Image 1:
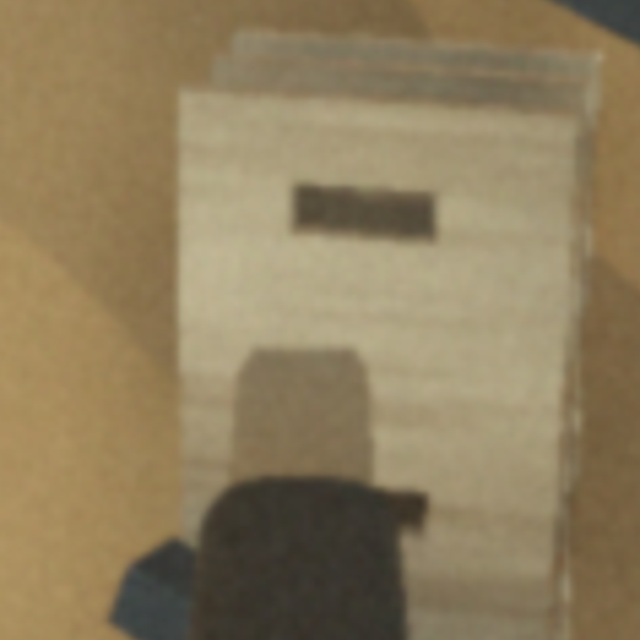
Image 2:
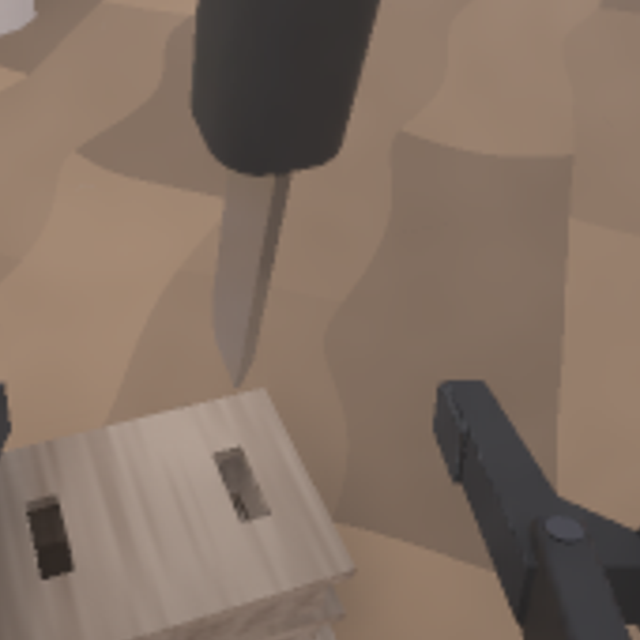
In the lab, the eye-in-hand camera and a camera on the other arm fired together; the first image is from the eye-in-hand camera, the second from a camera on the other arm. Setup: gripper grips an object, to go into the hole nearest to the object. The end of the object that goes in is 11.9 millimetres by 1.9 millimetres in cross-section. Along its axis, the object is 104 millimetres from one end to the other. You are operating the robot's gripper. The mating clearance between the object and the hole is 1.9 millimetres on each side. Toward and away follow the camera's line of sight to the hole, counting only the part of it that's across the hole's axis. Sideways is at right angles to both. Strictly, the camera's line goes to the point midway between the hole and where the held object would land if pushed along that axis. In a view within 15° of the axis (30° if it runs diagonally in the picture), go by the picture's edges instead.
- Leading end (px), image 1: (303, 351)
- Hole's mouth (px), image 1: (363, 213)
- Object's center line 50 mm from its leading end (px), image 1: (299, 590)
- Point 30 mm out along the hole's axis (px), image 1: (306, 308)
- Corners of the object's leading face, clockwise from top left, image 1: (254, 346), (353, 346), (353, 355), (254, 355)
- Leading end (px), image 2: (227, 361)
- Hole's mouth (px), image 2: (240, 483)
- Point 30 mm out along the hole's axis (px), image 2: (247, 365)
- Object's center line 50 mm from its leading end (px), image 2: (271, 87)
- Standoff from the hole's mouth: 32.2 mm
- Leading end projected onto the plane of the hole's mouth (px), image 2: (222, 489)
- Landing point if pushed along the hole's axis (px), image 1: (364, 245)

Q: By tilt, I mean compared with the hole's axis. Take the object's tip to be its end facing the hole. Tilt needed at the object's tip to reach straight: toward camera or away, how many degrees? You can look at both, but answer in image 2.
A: Toward, 10.3°

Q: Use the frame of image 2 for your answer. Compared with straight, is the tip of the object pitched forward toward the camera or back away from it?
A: The tip is pitched back away from the camera.

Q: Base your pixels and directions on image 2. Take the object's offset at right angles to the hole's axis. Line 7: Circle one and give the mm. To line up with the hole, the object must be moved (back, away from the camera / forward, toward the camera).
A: Back, away from the camera, 1.5 mm

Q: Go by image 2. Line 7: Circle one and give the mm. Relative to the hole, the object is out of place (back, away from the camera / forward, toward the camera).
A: Forward, toward the camera, 1.5 mm

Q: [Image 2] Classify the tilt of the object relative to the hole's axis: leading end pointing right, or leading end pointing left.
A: Left

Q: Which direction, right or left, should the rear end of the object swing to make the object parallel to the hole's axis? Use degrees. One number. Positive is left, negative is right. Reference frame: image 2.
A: 4.3

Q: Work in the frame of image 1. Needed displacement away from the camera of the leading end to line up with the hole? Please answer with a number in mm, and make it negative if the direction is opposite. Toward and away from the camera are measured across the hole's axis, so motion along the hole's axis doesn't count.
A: -2.9

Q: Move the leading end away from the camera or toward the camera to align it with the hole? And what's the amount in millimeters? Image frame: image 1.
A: Toward, 2.9 mm
